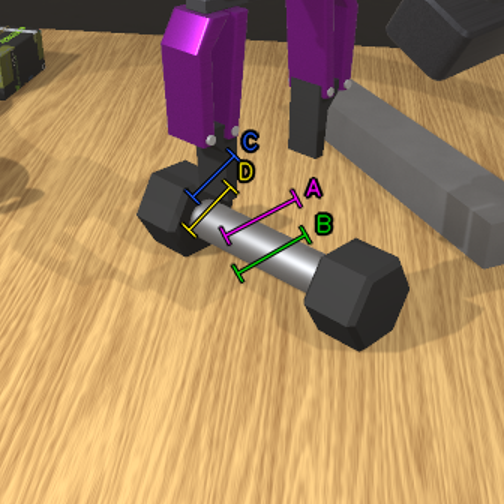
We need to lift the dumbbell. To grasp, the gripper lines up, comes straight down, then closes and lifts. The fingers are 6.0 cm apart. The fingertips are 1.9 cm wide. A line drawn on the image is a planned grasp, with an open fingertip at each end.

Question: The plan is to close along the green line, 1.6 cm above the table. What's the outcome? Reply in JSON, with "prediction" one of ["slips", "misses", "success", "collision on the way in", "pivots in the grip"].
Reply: {"prediction": "success"}
